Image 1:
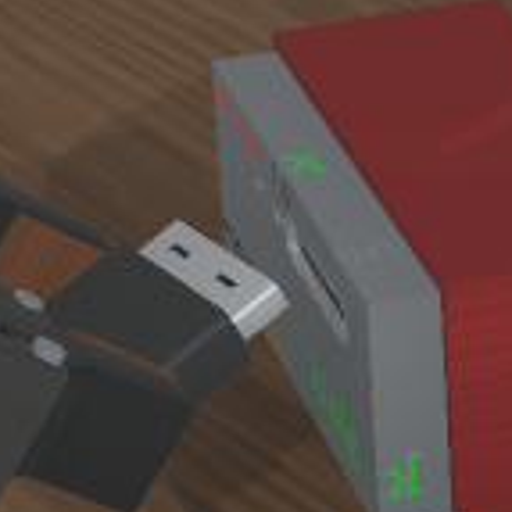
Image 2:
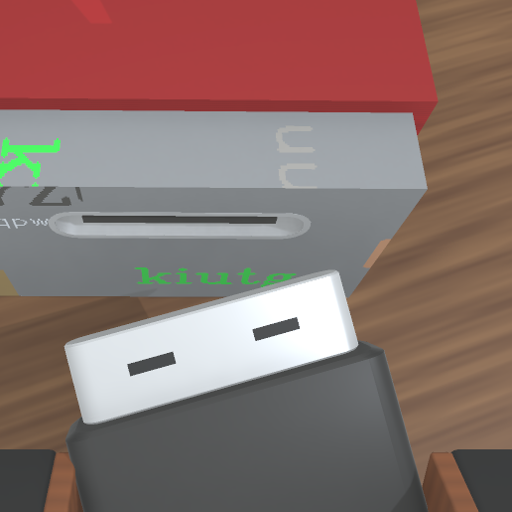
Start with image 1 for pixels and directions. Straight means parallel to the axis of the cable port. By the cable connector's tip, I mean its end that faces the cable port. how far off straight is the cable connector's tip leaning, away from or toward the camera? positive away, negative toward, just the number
+3°
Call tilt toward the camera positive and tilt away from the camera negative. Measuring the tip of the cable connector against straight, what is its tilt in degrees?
-3°
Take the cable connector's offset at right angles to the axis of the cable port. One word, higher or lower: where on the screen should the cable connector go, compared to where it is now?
lower
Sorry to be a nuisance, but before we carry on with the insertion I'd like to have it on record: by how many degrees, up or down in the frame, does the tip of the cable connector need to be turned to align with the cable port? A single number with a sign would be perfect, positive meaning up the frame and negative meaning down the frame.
-29°
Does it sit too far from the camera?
No.
